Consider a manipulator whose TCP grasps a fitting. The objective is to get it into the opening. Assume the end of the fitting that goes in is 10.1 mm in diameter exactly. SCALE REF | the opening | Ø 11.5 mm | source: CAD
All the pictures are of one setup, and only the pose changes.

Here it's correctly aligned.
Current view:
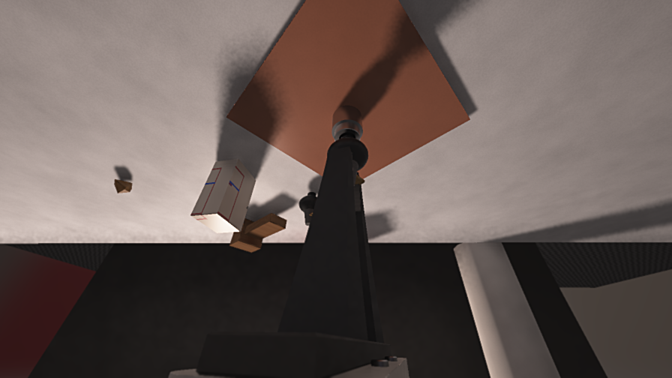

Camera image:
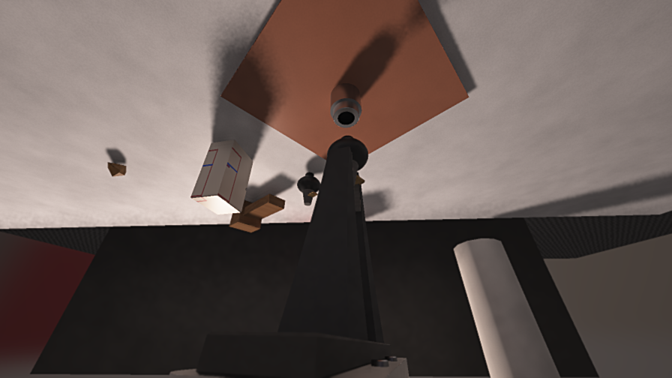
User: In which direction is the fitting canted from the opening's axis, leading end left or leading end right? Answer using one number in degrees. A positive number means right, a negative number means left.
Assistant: 1
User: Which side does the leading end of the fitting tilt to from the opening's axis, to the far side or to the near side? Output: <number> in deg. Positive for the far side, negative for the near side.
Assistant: 5
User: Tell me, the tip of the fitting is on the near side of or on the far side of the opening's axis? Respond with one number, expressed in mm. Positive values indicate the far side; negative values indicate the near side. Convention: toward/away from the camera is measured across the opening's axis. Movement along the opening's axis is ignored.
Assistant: 7.7
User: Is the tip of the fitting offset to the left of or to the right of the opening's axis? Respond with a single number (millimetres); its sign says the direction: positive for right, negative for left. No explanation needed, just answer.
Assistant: 0.2
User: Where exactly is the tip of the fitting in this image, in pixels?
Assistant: (347, 140)
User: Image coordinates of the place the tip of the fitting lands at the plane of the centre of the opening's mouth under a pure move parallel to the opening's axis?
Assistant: (346, 127)
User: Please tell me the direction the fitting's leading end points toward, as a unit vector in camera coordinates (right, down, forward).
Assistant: [0.02, -0.81, 0.59]

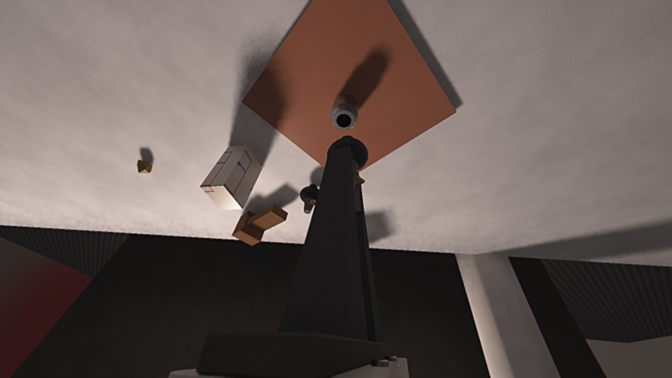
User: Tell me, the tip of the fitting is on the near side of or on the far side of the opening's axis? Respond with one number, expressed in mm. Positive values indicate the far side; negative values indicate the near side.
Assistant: -1.8
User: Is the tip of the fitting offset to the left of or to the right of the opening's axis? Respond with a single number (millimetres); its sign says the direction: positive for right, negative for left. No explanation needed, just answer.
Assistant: 4.3
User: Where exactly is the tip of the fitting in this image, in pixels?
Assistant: (347, 140)
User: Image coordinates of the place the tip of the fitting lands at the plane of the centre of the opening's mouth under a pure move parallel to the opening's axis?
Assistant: (349, 119)
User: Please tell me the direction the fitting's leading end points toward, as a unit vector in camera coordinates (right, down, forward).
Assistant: [0.02, -0.81, 0.59]

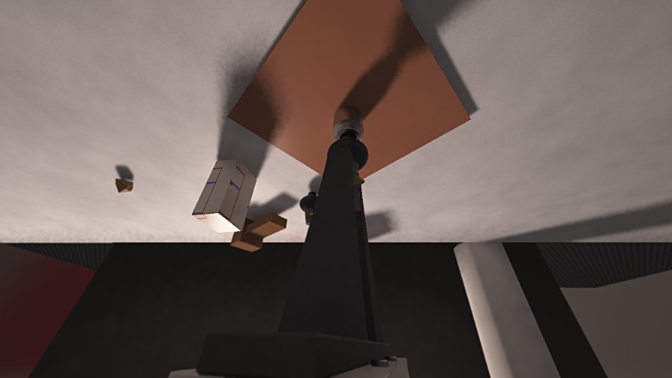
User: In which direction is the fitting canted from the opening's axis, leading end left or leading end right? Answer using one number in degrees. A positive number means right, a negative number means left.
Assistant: 0
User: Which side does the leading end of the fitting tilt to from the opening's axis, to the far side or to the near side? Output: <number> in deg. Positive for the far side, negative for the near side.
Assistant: 0
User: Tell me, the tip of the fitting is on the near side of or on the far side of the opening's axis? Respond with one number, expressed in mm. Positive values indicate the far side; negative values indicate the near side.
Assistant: -0.1
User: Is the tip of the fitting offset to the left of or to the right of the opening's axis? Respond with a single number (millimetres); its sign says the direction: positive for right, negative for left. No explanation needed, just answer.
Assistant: -0.4
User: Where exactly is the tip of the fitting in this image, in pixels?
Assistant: (347, 140)
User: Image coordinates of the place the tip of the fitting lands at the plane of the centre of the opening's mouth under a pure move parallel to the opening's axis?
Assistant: (347, 138)
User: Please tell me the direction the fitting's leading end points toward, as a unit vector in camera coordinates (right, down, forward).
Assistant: [0.03, -0.81, 0.58]

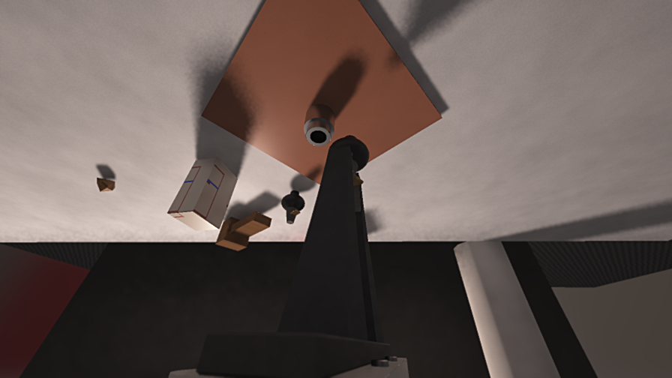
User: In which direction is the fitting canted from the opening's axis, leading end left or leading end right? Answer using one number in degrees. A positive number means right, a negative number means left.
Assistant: 5
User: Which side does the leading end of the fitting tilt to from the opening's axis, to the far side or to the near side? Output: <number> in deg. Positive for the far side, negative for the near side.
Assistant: 0
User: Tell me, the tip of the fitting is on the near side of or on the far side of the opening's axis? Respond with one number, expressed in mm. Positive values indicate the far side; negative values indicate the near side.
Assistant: -1.3
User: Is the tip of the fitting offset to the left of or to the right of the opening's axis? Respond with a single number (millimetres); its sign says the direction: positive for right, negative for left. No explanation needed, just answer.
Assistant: 21.5
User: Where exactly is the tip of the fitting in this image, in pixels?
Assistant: (350, 140)
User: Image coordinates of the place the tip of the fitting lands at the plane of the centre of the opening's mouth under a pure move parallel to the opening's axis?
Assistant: (350, 137)
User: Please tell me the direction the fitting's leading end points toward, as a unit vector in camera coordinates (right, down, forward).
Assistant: [0.12, -0.80, 0.59]

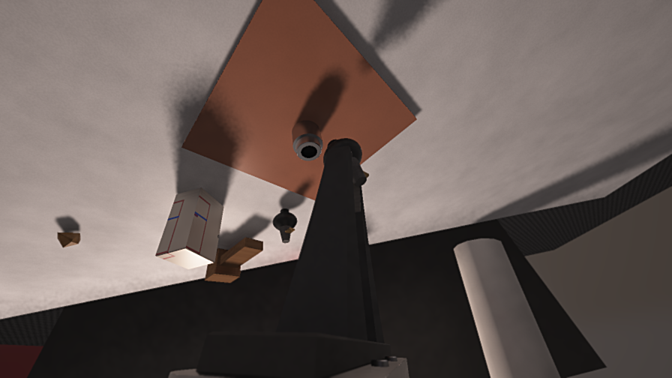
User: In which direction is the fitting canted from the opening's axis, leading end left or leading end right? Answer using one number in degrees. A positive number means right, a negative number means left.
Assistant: -15
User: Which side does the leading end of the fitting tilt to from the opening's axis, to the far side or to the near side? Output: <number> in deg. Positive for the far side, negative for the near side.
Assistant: 2
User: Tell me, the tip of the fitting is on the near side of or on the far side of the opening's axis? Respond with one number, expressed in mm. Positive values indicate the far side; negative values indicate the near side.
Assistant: -4.3
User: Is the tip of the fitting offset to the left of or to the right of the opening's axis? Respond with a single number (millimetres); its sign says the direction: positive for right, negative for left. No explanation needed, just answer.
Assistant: 17.4
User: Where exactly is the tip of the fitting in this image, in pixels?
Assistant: (333, 145)
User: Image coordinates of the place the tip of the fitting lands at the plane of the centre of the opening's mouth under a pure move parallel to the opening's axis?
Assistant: (332, 142)
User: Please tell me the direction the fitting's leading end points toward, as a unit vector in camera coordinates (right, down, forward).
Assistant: [-0.42, -0.67, 0.61]

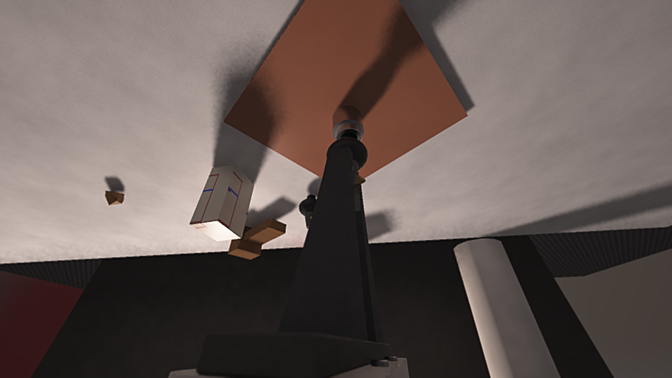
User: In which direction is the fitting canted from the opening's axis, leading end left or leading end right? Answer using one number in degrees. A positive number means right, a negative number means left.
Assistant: 0
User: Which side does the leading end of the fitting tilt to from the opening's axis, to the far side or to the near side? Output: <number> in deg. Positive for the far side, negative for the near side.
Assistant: 0
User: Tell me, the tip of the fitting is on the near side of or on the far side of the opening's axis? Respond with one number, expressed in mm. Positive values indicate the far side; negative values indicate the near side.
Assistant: 0.6
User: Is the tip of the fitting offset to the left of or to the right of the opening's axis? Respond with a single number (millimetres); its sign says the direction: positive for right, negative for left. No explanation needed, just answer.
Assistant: -2.3
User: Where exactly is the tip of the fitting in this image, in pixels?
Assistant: (345, 141)
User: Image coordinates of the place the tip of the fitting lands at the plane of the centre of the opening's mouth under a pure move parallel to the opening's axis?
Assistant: (345, 140)
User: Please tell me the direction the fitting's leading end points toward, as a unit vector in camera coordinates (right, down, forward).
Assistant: [-0.03, -0.80, 0.60]

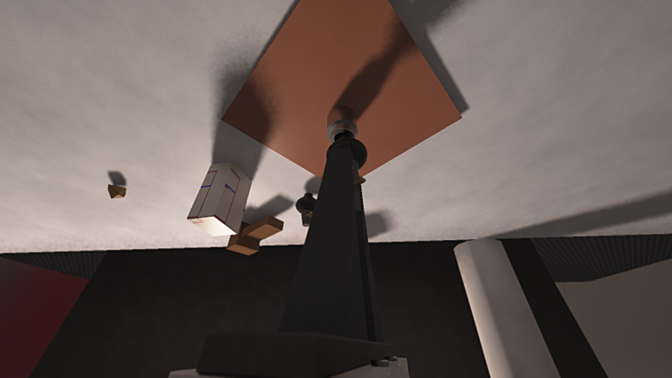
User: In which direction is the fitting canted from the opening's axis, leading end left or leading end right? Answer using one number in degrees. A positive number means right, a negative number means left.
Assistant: -3
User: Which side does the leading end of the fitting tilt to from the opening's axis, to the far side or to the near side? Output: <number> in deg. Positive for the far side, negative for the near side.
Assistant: 0
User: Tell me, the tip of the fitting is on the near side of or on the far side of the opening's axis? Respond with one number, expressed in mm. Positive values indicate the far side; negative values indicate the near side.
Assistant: -0.4
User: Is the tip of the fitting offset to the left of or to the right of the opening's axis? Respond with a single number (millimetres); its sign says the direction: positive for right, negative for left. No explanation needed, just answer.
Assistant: 1.8
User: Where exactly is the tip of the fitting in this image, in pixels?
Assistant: (345, 141)
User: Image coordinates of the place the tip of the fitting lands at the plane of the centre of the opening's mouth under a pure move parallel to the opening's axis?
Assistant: (344, 138)
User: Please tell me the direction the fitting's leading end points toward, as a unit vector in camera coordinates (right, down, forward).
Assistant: [-0.05, -0.80, 0.60]
